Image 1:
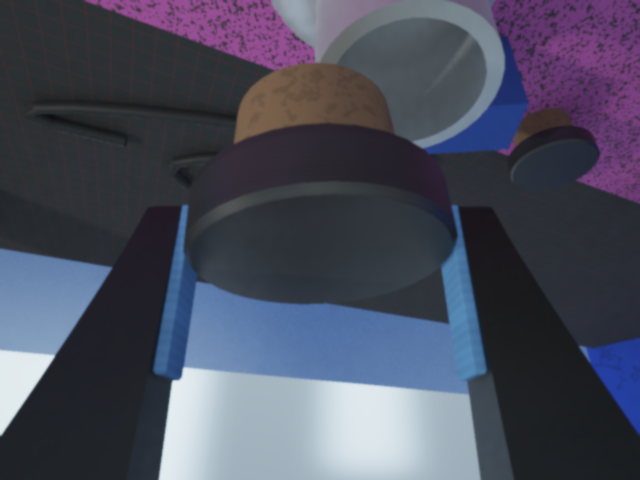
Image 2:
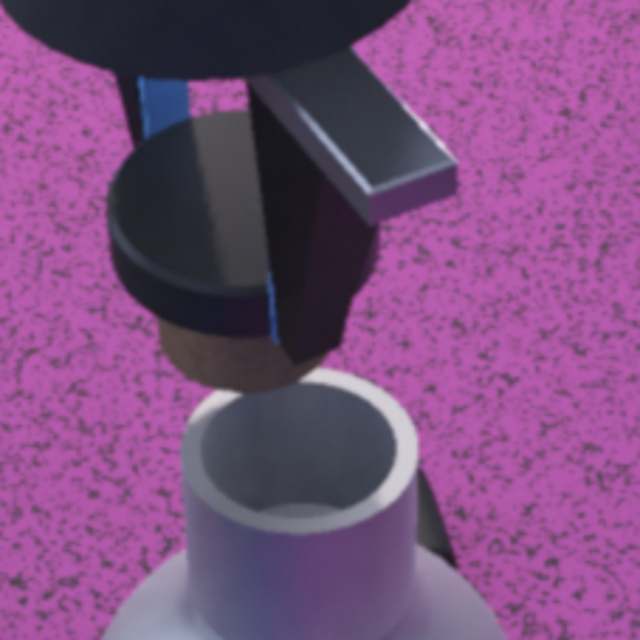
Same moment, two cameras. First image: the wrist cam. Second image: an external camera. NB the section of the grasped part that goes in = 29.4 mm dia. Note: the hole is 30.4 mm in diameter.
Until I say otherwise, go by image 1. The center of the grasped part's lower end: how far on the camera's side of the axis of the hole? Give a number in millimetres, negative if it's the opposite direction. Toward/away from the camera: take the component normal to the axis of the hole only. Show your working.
Image 1: leading end at x=313, y=125, hole at x=405, y=90
Image 2: leading end at x=247, y=328, hole at x=298, y=447
Let g be the gap along the axis, d the offset away from image 1's camera, and s the offset to the right in image 1
s ≈ -17.9 mm
In image 1 it looks 2.9 mm out along the axis: 0.67 g + 0.73 d + 0.11 s = 2.9
In image 2 it looks 18.6 mm out along the axis: 0.72 g - 0.38 d - 0.58 s = 18.6
Solving: g = 10.1 mm, d = -2.6 mm
So: 2.6
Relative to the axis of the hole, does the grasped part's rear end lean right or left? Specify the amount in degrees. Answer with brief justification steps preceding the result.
Leading end at x=313, y=125
20 mm back along its center line: x=319, y=218
If it were straight, that would be at x=310, y=216
The difference has a component of 7.8 px right
At about 6.06 px/mm, that's 7.8 / 6.06 = 1.3 mm
Its rear end leans asin(1.3 / 20) = 4° that way, so its leading end points left
So: right, 4 deg
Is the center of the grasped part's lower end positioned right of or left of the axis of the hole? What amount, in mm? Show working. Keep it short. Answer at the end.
Leading end at x=313, y=125, hole at x=405, y=90
Gap along the axis ≈ 10.1 mm
Pushed straight in, it lands at x=315, y=87
Its miss has a component of 90.4 px left
Scale that way ≈ 5.06 px/mm
Offset = 90.4 / 5.06 = 17.9 mm
So: left, 17.9 mm
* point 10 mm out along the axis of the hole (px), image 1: x=410, y=128
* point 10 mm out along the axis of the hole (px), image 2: x=297, y=399
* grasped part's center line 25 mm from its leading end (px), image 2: x=243, y=210
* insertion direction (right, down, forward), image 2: [0.04, 0.79, 0.62]
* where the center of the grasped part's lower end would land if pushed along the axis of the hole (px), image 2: x=249, y=376
